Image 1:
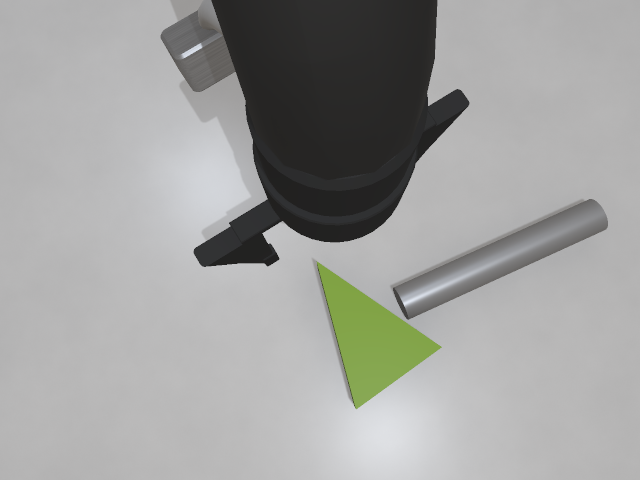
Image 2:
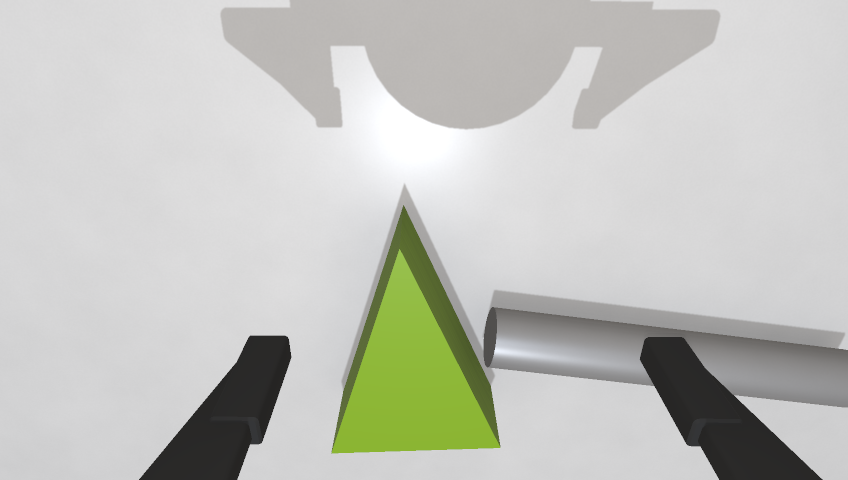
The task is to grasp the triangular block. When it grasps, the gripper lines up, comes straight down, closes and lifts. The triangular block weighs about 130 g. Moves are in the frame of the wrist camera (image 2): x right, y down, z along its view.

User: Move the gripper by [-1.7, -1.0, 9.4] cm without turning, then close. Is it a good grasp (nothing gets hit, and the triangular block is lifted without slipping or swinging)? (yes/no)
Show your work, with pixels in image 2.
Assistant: Open fingertips: [307, 276] and [505, 277]
Their height above the table: 1.4 cm
Way in: clear.
The fingers overlap it by 2.4 cm from their tips.
Width at the pads: 2.0 cm
Once gripped, the pads press on it about 20° from head-on.
Weight: about 130 g
Center of mass: [412, 361], 4.1 cm horizontally from the middle of where it's gripped
The pads can hold that.
Answer: yes
